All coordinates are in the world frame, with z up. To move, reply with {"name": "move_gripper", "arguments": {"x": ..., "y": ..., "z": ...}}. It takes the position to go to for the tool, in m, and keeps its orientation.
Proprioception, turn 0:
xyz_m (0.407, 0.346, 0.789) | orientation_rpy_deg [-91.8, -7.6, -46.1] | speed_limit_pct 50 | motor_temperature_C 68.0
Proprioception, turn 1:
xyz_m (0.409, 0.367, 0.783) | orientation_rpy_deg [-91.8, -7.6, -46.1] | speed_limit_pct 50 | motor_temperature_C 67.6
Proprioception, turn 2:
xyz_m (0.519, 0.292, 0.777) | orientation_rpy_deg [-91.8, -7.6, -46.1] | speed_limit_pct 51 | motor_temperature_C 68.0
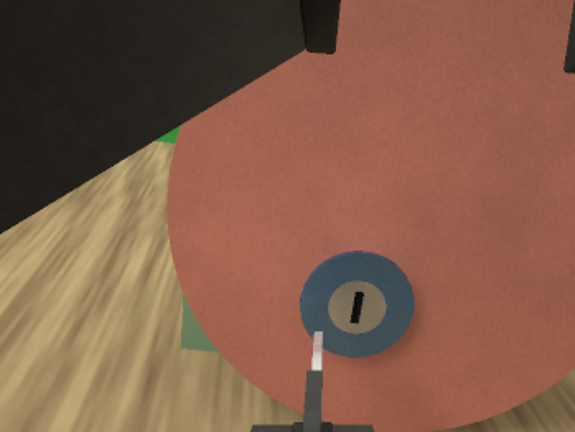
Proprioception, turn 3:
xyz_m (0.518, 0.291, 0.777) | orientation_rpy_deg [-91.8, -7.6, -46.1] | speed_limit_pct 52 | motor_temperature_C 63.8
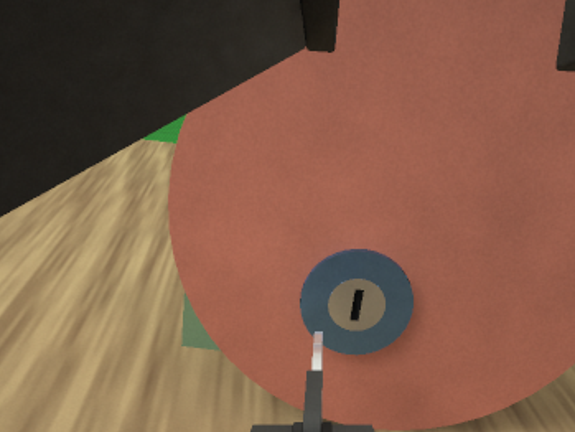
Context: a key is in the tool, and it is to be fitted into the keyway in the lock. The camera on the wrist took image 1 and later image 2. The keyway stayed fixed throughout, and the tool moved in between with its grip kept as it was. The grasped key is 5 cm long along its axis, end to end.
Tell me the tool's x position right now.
0.518
